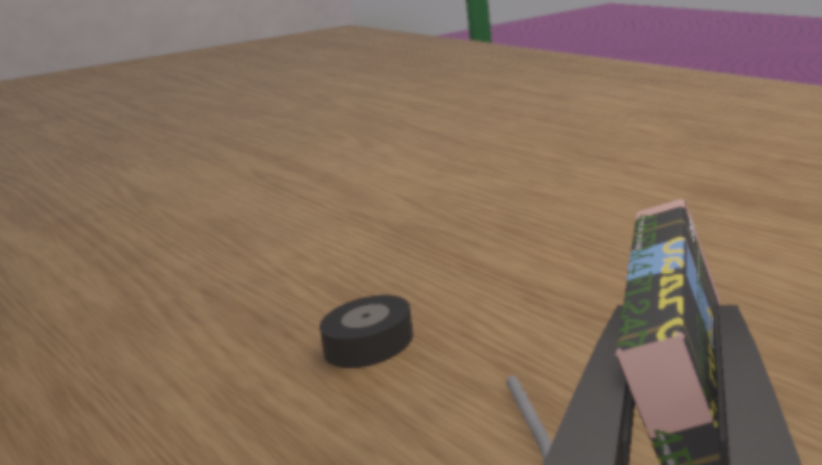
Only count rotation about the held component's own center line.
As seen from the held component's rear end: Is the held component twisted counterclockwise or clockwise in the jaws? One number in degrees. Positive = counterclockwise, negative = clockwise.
18
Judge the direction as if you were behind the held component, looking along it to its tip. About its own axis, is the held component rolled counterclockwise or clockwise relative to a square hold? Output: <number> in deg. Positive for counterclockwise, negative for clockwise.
18
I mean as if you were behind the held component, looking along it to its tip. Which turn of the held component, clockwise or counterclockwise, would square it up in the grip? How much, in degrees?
18° clockwise
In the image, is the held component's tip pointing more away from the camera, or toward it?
away
